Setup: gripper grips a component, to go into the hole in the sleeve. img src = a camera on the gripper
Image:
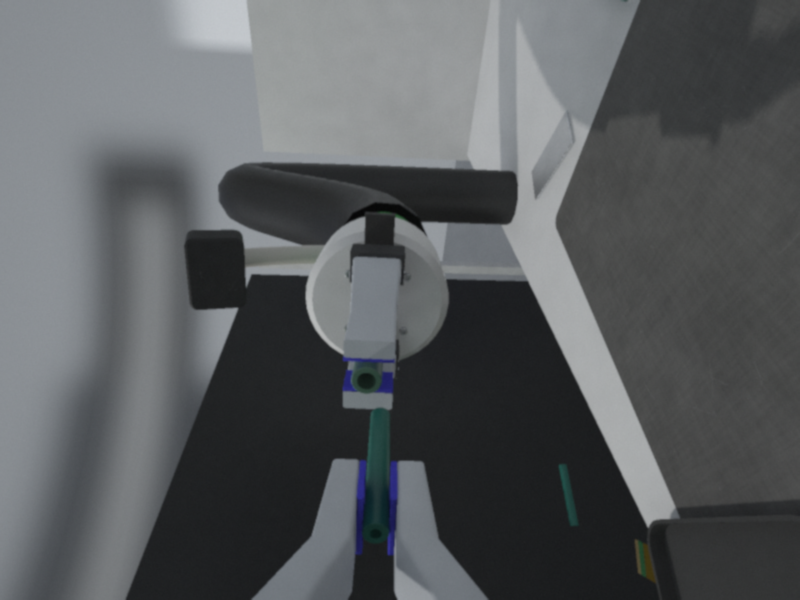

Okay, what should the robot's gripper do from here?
Move the component 6.8 mm left and 7.1 mm closer to the camera. Then slide it straight in.
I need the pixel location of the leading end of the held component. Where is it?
[380, 415]
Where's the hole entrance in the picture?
[366, 381]
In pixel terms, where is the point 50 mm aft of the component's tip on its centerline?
[376, 517]
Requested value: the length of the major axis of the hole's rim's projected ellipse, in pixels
19 px
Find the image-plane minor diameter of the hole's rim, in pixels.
17 px
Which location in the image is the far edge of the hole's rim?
[365, 389]
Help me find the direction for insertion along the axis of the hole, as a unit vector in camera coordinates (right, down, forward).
[0.00, -0.36, 0.93]
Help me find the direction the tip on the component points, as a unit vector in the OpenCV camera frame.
[-0.02, -0.35, 0.94]
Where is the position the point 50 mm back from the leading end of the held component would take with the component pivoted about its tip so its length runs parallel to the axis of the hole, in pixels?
[374, 519]
